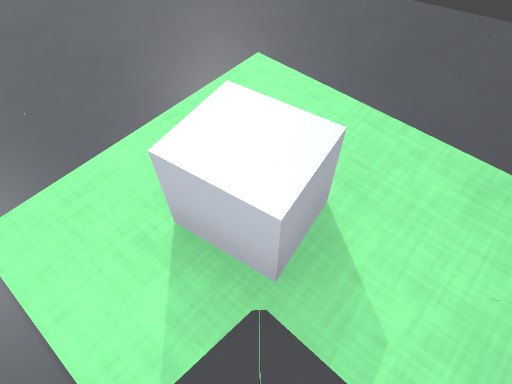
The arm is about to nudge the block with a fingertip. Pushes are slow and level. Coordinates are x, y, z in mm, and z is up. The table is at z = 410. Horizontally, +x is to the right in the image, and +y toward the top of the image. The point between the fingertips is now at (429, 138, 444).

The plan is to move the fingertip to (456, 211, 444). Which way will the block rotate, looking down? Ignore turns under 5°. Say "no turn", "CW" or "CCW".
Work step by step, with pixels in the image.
The push goes from (259, 324) to (309, 183).
In the image, it goes mostly up.
The center of mass is at (251, 179).
The push's line passes right of the center of mass.
Pushing up, right of the center of mass, turns it counterclockwise.
Answer: CCW

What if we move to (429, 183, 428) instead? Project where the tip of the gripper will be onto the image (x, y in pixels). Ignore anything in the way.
(259, 245)

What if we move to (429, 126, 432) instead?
(259, 362)

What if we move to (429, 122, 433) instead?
(259, 374)

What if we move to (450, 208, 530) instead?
(320, 28)

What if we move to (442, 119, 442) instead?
(292, 377)

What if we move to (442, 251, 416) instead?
(277, 162)

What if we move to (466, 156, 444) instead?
(344, 282)
